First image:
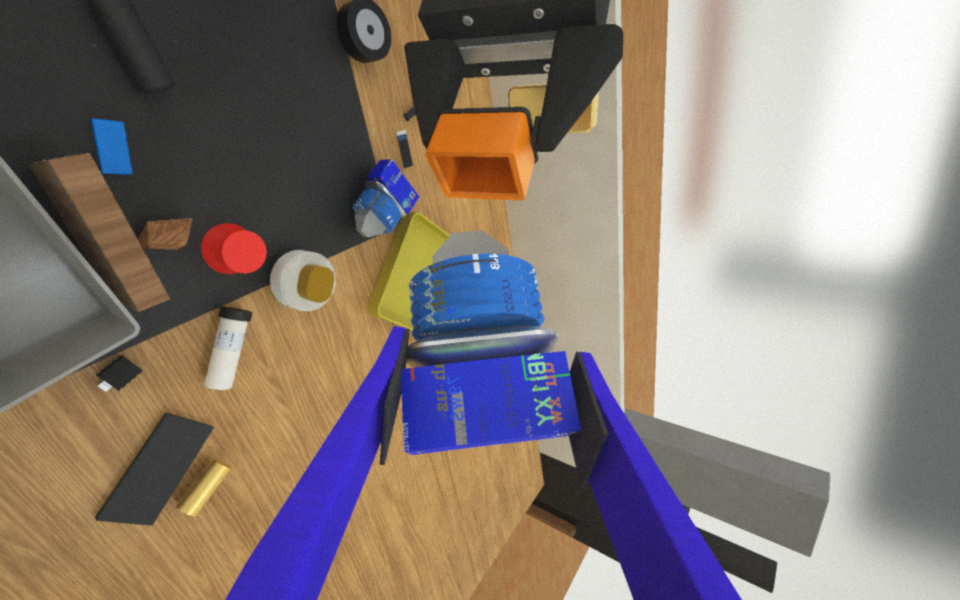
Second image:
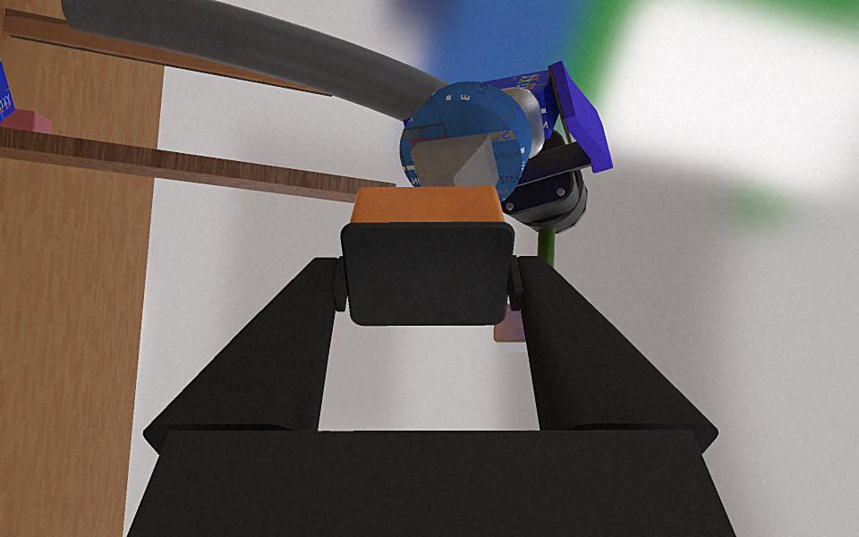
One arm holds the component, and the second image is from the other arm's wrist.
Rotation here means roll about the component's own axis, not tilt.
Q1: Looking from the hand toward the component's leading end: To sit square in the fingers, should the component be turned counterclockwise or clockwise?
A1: Clockwise
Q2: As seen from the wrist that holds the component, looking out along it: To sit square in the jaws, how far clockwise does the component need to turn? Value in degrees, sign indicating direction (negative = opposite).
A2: 7.0
